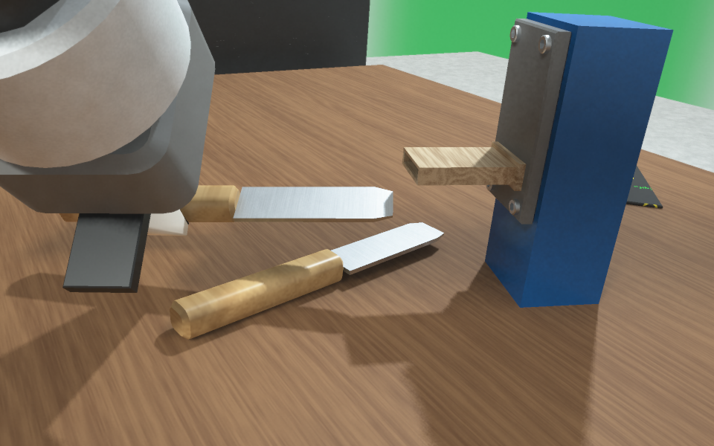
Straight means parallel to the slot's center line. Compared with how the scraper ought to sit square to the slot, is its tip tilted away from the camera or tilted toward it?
Toward it
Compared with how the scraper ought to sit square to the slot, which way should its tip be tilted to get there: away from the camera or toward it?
Away from the camera
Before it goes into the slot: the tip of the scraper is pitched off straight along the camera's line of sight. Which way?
Toward the lens
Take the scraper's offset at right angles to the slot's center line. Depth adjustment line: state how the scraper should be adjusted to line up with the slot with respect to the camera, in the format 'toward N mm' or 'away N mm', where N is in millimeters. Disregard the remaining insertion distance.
toward 5.7 mm
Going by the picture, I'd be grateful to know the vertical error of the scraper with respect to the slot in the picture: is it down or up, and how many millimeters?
Down, 16.2 mm
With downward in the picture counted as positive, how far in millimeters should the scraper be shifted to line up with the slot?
-16.2 mm
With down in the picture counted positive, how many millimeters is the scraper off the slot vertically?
16.2 mm
